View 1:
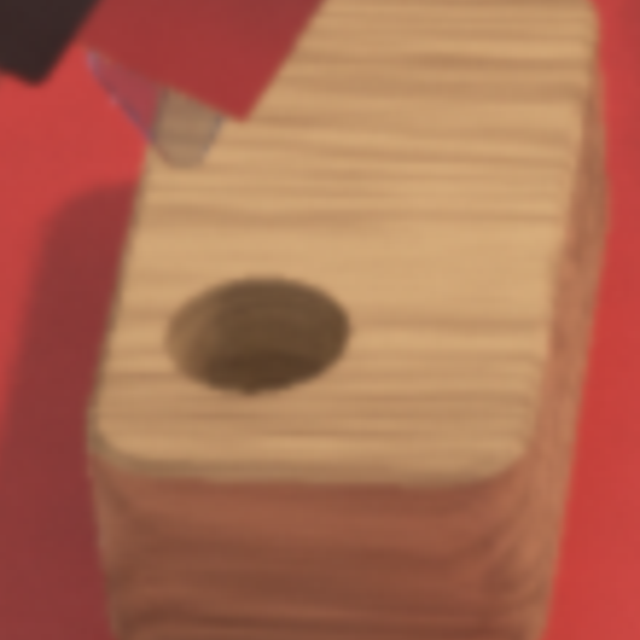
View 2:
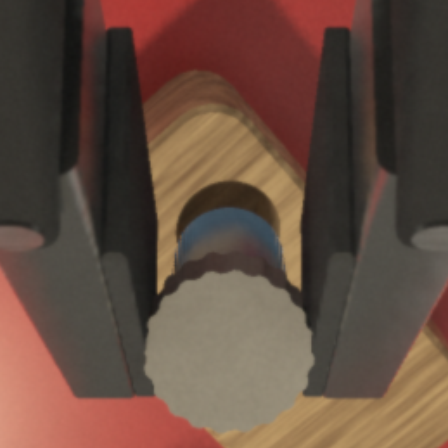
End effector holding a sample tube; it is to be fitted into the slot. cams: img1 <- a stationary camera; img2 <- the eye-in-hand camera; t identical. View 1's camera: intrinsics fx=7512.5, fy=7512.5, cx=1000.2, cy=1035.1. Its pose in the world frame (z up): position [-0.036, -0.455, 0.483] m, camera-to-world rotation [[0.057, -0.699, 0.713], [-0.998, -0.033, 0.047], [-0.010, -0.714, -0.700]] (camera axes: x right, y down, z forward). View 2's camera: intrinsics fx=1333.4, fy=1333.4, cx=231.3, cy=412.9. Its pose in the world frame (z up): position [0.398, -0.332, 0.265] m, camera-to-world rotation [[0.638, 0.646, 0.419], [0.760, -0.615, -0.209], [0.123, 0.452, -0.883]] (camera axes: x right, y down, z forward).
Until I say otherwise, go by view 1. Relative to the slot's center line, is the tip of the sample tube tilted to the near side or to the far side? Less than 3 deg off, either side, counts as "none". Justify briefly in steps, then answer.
If it were straight, the sample tube would be seen about 53° from end-on
It's seen about 43° from end-on
Its rear end leans 53 - 43 = 10° to the near side, so its tip points to the far side
=> far side
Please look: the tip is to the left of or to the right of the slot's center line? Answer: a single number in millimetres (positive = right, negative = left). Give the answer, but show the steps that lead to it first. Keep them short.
Tip at [185, 154], slot at [257, 334]
Gap along the axis ≈ 25.8 mm
Pushed straight in, it lands at [210, 394]
Its miss has a component of 52.6 px left
Scale that way ≈ 11.66 px/mm
Offset = 52.6 / 11.66 = 4.5 mm
=> -4.5
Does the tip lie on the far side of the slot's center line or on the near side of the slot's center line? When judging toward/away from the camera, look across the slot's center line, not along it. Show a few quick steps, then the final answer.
View 1: tip at [185, 154], slot at [257, 334]
View 2: tip at [229, 238], slot at [228, 231]
Let g be the gap along the axis, d the offset away from view 1's camera, and s the offset to the right in view 1
s ≈ -4.5 mm
In view 1 it looks 15.4 mm out along the axis: 0.78 g + 0.63 d = 15.4
In view 2 it looks -0.2 mm across the axis (right is positive): 0.53 d - 0.84 s = -0.2
Solving: g = 25.8 mm, d = -7.5 mm
=> near side
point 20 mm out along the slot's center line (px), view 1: [238, 150]
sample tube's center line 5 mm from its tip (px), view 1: [180, 113]
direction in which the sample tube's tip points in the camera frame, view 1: [-0.01, 0.59, 0.80]
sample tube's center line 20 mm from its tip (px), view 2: [229, 278]
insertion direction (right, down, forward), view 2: [-0.12, -0.45, 0.88]
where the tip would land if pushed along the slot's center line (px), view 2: [208, 180]
